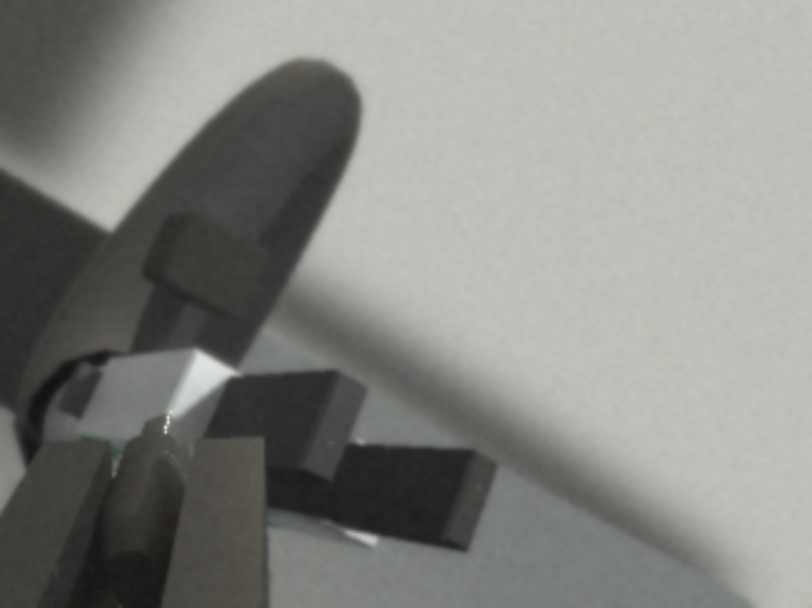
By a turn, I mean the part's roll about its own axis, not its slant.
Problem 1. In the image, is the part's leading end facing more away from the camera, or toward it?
away

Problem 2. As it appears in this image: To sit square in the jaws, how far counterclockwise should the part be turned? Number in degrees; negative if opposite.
-19.4

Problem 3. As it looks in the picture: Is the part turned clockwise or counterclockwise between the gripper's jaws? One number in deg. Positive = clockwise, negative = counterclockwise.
-19.4

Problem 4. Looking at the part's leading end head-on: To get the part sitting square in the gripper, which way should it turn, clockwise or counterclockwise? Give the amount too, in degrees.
counterclockwise, 19.4°
